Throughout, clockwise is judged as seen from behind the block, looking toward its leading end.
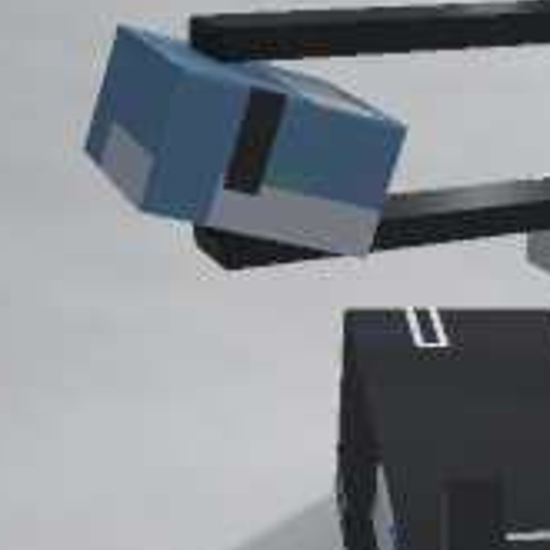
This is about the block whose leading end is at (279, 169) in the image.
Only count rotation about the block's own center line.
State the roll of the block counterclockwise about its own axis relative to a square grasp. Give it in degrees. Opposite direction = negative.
18
